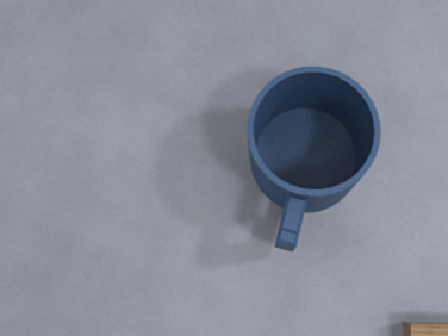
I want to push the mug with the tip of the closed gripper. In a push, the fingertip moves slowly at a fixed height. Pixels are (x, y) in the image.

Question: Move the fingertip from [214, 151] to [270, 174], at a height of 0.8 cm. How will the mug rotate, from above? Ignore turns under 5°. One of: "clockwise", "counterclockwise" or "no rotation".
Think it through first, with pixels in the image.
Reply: In the image, it goes mostly right.
The center of mass is at [306, 156]. Projected to the push's height, it's at [303, 164].
The push's line passes below the center of mass.
Pushing right, below the center of mass, turns it counterclockwise.
Answer: counterclockwise
